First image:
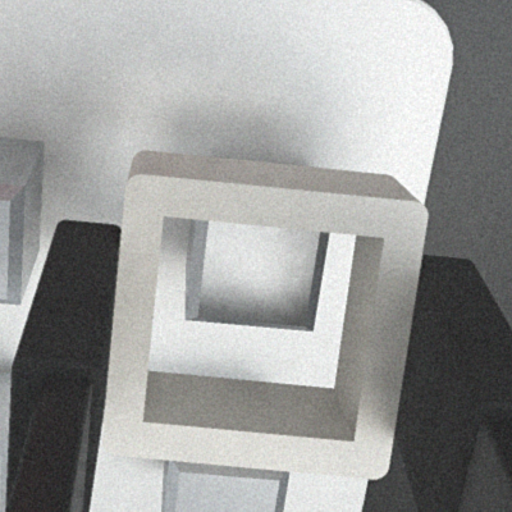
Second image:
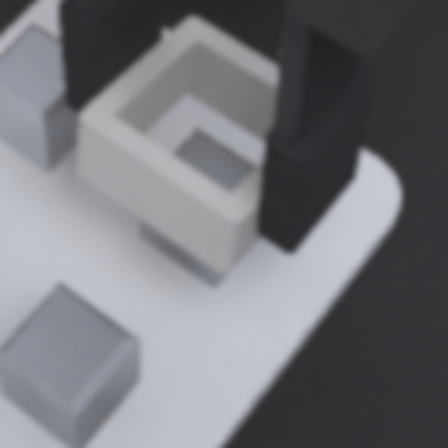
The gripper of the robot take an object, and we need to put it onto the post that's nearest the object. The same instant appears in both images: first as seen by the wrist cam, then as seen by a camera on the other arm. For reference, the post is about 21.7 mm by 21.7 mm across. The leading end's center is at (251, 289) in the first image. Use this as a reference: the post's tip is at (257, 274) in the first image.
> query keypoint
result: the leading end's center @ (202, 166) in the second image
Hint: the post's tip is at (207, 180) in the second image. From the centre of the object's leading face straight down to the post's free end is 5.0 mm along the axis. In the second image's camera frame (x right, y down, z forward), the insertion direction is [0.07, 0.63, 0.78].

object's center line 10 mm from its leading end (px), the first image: (256, 311)
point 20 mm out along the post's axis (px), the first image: (266, 340)
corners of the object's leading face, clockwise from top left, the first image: (133, 148), (400, 175), (363, 423), (109, 399)
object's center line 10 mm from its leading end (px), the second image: (208, 137)
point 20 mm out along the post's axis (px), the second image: (209, 132)
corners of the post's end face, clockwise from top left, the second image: (198, 132), (263, 174), (216, 230), (150, 186)
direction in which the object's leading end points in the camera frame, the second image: [-0.04, 0.72, 0.69]
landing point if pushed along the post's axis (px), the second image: (201, 178)
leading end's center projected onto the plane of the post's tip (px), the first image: (249, 275)

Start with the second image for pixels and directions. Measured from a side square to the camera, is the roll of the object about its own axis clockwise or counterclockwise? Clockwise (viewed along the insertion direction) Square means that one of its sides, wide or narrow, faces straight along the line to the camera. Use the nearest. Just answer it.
clockwise

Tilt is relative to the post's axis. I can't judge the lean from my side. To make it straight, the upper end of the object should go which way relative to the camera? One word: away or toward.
toward

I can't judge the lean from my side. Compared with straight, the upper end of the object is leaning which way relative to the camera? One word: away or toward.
away

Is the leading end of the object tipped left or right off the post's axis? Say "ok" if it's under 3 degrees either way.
left

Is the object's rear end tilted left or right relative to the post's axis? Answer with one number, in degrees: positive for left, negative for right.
-6
